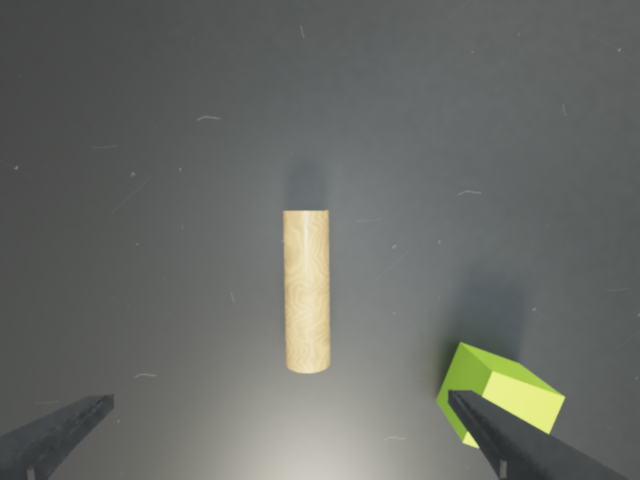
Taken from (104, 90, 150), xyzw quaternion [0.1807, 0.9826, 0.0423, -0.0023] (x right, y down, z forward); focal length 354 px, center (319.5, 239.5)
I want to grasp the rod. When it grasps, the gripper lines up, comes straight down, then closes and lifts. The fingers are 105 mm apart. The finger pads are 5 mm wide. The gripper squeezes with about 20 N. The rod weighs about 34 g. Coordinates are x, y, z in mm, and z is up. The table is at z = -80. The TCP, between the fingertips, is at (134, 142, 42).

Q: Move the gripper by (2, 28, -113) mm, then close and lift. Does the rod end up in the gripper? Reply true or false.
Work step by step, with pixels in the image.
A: Open fingertips: (228, 347) and (392, 345)
Their height above the table: 9 mm
Way in: clear.
The fingers overlap it by 18 mm from their tips.
Width at the pads: 27 mm
Once gripped, the pads press on it head-on.
Weight: about 34 g
Center of mass: (307, 288), 38 mm horizontally from the middle of where it's gripped
The pads can hold that.
Answer: true

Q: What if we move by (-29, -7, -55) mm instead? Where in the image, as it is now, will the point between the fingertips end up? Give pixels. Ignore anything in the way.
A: (345, 301)

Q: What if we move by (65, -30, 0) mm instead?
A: (53, 386)

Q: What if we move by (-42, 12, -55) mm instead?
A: (384, 329)

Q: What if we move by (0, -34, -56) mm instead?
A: (266, 269)
